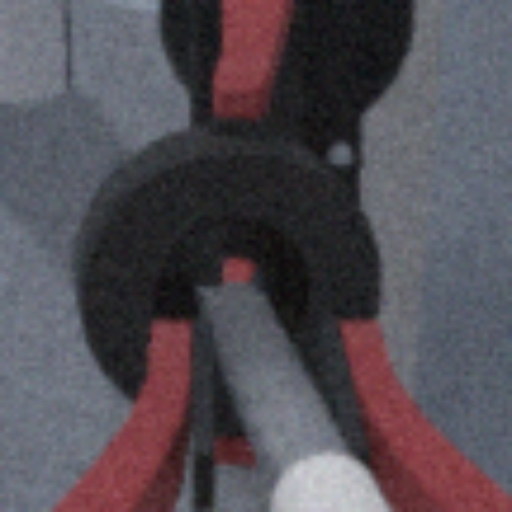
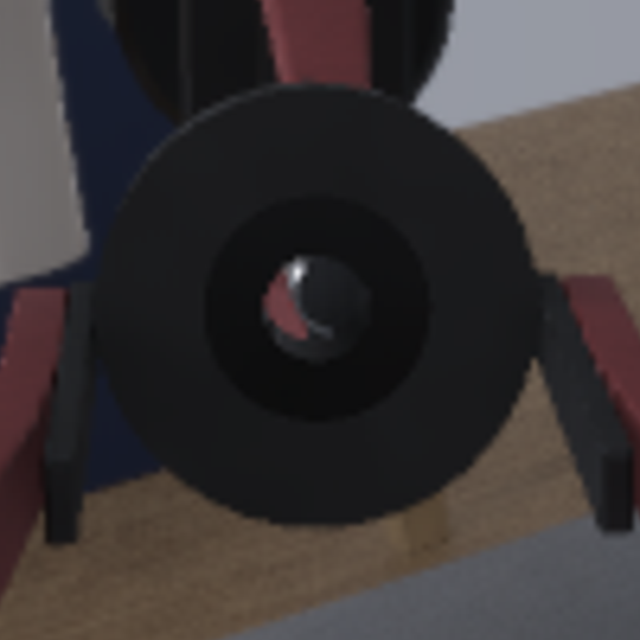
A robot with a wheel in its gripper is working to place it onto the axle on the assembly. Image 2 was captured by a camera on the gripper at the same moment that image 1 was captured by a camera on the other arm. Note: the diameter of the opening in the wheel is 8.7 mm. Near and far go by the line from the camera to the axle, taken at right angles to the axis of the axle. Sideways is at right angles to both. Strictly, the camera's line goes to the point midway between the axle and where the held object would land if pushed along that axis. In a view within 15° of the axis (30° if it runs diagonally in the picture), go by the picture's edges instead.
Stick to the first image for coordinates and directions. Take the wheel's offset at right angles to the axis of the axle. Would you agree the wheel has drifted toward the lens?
Yes
